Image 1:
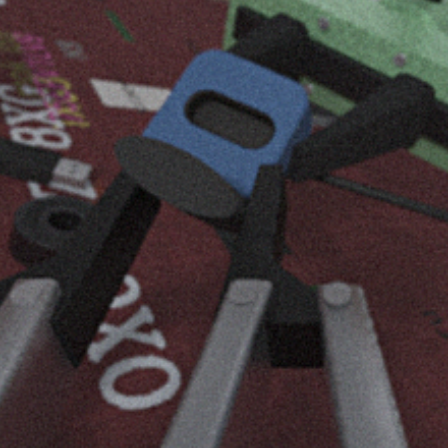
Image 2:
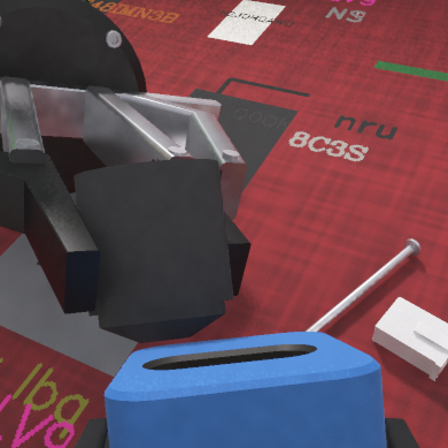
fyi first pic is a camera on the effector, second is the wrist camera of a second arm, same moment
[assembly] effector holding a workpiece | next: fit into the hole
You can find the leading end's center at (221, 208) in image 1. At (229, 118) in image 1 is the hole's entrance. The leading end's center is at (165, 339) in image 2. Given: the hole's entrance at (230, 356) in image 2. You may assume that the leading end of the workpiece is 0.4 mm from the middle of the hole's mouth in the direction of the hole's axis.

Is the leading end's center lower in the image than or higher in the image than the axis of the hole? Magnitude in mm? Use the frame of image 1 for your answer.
24.7 mm lower
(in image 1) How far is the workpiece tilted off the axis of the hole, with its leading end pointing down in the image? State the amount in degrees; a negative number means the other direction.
-5
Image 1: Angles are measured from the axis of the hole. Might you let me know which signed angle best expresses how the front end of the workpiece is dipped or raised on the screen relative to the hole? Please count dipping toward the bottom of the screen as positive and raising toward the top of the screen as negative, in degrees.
-5°
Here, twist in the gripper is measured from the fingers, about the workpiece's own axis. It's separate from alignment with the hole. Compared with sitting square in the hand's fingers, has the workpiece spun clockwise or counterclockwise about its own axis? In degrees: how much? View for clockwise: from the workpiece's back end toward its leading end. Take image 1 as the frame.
29° clockwise
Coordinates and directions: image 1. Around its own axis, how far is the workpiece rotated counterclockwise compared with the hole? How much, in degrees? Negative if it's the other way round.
-4
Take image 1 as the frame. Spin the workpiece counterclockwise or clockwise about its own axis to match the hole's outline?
Counterclockwise
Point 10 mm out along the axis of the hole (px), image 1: (220, 101)
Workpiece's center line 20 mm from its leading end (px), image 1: (196, 190)
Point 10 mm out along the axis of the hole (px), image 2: (224, 289)
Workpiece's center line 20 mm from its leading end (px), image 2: (153, 234)
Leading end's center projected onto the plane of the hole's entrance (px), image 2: (165, 341)
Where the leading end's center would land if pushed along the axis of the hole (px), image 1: (221, 208)
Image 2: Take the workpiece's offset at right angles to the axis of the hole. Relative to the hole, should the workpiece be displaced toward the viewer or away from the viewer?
Toward the viewer
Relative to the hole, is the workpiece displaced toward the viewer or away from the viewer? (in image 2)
Away from the viewer
